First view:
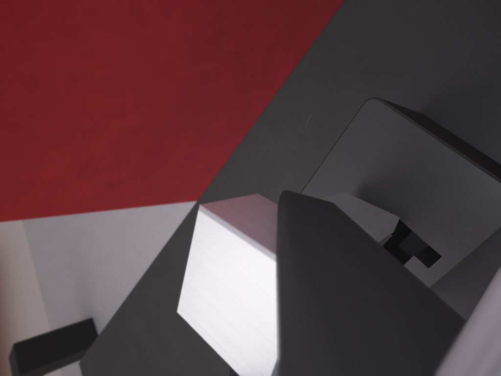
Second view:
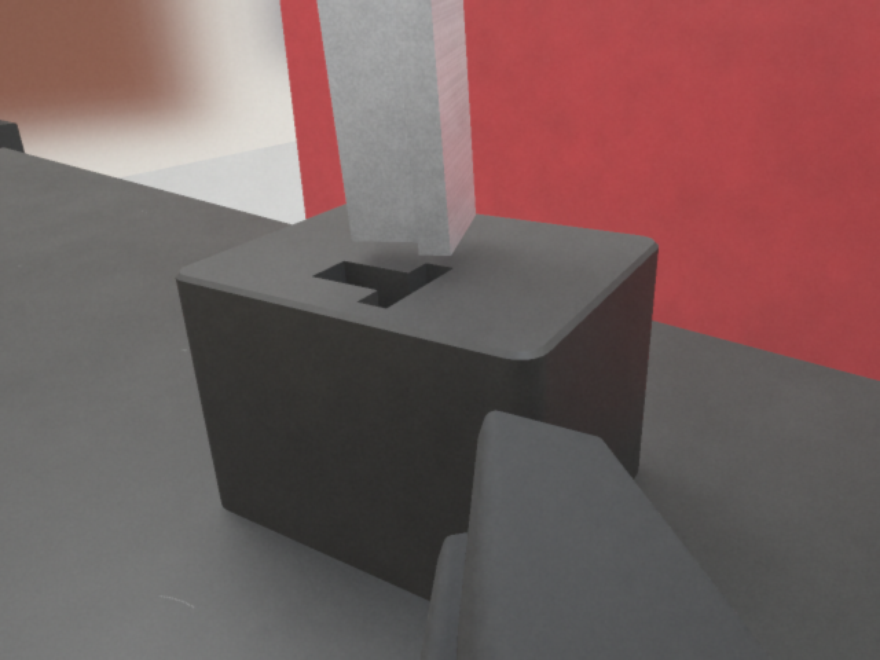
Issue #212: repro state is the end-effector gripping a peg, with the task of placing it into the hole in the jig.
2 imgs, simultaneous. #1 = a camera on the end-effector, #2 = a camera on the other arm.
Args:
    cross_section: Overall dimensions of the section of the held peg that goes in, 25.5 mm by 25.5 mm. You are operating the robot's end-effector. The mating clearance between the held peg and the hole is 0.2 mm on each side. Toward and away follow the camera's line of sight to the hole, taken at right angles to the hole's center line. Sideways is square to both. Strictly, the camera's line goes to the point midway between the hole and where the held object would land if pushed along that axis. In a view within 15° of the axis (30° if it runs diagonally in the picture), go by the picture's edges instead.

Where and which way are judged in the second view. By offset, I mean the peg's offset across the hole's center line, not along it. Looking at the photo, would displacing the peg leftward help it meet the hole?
Yes

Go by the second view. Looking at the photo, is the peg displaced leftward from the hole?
No
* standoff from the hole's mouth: 5 mm

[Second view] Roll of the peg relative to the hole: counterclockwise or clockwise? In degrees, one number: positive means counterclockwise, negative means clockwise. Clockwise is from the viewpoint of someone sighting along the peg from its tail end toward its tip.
+17

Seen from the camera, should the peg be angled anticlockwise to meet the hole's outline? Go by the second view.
No
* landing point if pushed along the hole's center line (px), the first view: (366, 227)
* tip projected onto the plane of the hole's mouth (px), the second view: (412, 255)
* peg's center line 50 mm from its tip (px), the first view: (303, 260)
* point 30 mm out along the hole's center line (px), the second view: (361, 138)
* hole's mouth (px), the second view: (373, 277)
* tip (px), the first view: (361, 229)

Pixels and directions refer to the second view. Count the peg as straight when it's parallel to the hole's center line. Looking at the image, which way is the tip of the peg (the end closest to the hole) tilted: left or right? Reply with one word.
right

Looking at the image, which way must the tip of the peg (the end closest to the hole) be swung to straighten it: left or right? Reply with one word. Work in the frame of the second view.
left
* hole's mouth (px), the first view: (394, 253)
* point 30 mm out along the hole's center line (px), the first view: (365, 270)
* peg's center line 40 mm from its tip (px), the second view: (392, 52)

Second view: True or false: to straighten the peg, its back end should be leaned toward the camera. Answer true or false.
false

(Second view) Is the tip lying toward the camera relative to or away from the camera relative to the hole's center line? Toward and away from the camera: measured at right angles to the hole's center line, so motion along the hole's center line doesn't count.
away

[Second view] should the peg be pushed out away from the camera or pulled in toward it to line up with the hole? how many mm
pulled in toward the camera, 13 mm
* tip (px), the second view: (411, 233)

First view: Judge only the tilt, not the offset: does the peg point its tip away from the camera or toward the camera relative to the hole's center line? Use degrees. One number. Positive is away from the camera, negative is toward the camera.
+1

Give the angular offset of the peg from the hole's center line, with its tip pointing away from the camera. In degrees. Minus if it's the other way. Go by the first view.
+1

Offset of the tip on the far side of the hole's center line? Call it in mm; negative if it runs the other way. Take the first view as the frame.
+6

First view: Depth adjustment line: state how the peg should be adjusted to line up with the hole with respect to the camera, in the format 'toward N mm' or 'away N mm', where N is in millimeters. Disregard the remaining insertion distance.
toward 6 mm
